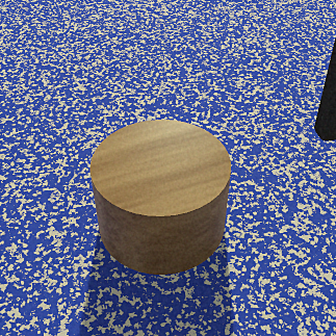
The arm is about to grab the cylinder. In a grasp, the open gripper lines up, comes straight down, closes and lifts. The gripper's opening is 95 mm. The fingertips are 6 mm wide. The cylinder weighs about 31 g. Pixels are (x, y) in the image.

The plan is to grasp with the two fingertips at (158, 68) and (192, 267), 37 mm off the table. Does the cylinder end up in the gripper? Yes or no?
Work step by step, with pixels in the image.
Way in: clear.
Between the pads: nothing. They close 6 mm short of it.
Answer: No
